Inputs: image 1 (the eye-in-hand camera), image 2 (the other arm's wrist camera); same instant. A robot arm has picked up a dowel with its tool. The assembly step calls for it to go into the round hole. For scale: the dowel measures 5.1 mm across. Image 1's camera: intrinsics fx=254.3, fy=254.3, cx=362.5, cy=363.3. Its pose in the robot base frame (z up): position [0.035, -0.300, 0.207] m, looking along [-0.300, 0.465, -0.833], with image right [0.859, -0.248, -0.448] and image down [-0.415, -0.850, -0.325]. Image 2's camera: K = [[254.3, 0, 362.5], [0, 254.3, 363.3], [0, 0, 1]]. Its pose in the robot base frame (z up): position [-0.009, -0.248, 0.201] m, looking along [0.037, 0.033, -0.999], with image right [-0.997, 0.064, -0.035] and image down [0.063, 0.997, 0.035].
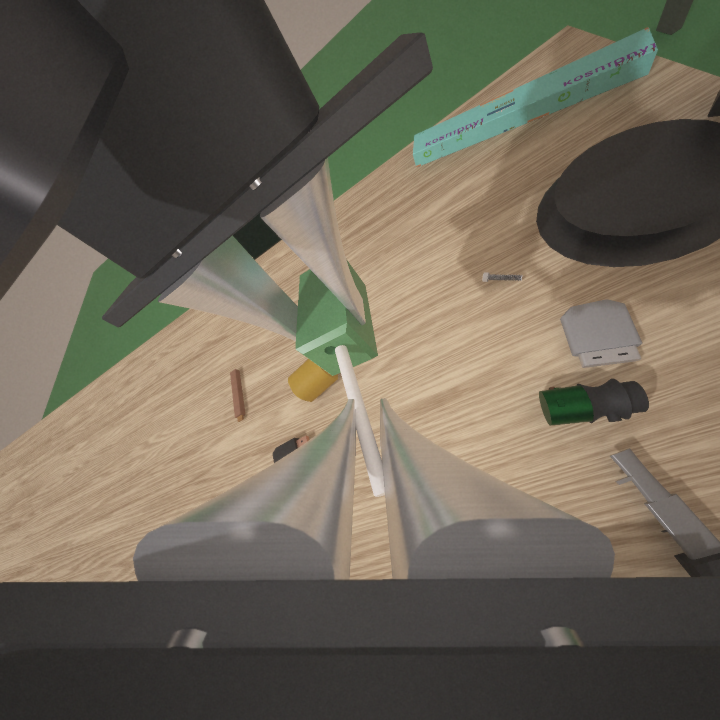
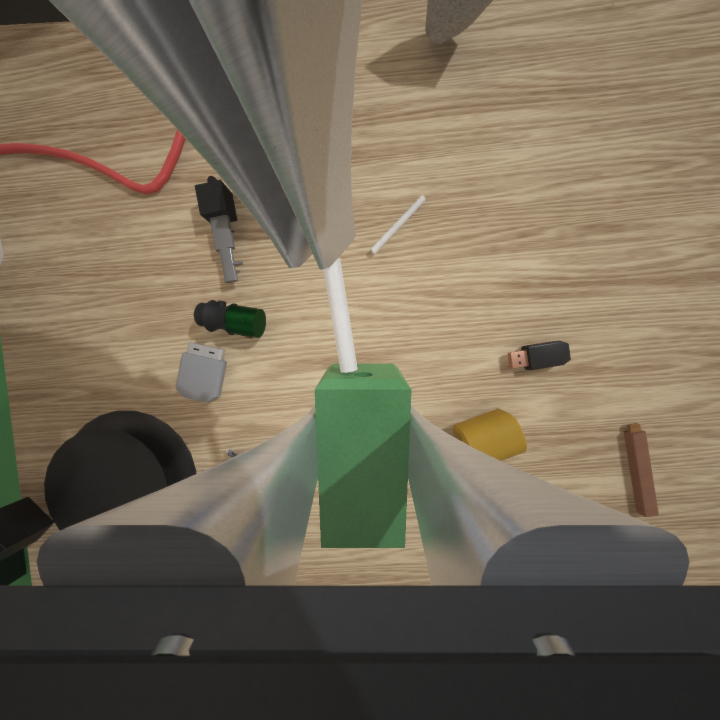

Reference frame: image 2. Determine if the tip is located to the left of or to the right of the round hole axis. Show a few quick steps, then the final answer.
Tip at (349,372), round hole at (363,374)
Gap along the axis ≈ 0.5 mm
Pushed straight in, it lands at (349,373)
Its miss has a component of 13.9 px left
Scale that way ≈ 3.4 px/mm
Offset = 13.9 / 3.4 = 4.1 mm
So: left
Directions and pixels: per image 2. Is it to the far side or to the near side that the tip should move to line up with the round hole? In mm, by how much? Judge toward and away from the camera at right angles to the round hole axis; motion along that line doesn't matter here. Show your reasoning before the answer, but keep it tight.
Image 2: tip at (349,372), round hole at (363,374)
Image 1: tip at (340,348), round hole at (331,350)
Let g be the gap along the axis, d the offset away from image 2's camera, and s the offset to the right in image 2
s ≈ -4.1 mm
In image 2 it looks 0.7 mm out along the axis: 0.97 g + 0.25 d + 0.01 s = 0.7
In image 1 it looks 4.0 mm across the axis (right is positive): 0.59 d - 0.81 s = 4.0
Solving: g = 0.5 mm, d = 1.2 mm
So: 1.2 mm to the near side
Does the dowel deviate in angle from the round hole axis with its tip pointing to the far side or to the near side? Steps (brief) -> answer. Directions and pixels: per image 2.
If it were straight, the dowel would be seen about 76° from end-on
It's seen about 80° from end-on
Its rear end leans 80 - 76 = 4° to the far side, so its tip points to the near side
So: near side
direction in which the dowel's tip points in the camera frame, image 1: [-0.26, -0.77, 0.58]
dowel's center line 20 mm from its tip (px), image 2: (338,303)
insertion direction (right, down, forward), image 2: [0.00, 0.98, 0.21]
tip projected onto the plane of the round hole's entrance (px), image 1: (340,347)
